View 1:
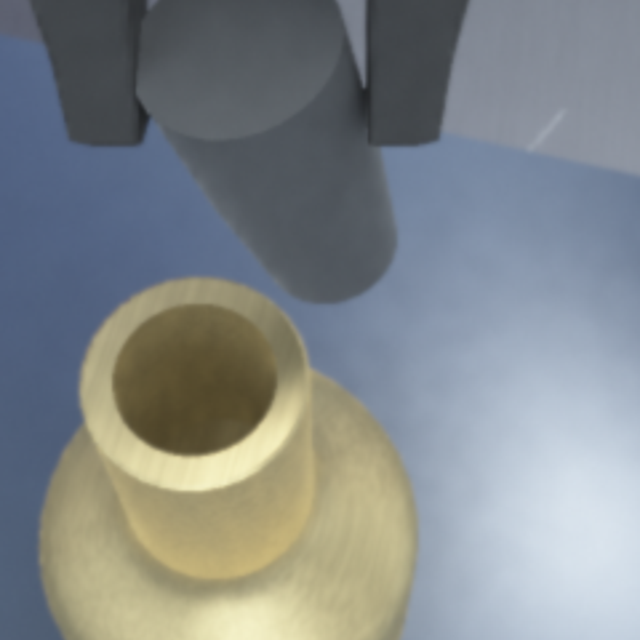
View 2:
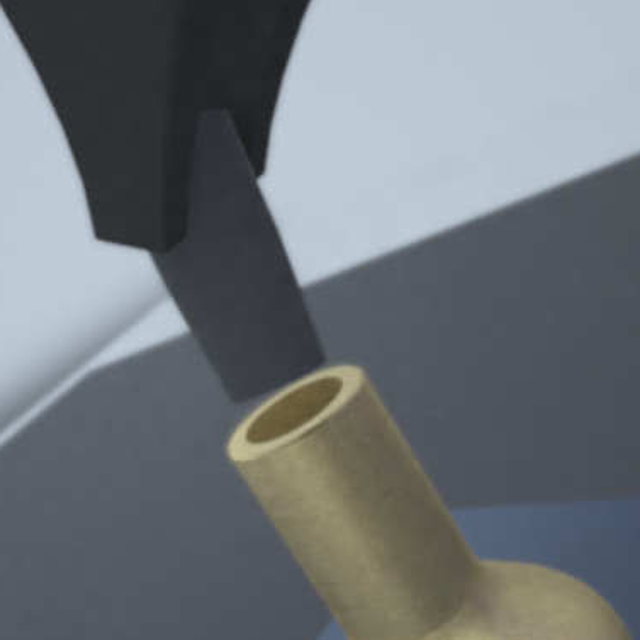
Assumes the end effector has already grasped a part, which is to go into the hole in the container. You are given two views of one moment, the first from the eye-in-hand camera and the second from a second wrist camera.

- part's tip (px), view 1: (330, 242)
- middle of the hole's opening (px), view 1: (194, 378)
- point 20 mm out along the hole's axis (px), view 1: (173, 283)
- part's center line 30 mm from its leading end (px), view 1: (238, 51)
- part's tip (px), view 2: (279, 381)
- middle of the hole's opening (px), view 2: (293, 409)
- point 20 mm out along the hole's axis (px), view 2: (214, 284)
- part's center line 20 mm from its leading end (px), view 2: (206, 224)
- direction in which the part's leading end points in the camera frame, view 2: [0.42, 0.91, -0.01]
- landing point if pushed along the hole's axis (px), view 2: (317, 442)
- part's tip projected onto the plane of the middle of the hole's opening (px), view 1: (330, 284)
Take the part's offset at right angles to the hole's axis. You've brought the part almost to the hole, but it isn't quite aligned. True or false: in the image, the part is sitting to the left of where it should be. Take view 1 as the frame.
False
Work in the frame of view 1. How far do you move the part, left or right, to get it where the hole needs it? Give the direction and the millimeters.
13 mm left
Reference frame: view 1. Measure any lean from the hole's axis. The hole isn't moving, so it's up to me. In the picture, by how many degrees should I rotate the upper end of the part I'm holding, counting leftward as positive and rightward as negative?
-12°
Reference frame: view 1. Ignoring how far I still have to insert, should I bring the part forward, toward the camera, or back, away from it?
I should bring it forward.
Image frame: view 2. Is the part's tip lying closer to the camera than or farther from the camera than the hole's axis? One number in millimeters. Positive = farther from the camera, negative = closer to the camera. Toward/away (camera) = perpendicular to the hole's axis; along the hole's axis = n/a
-16
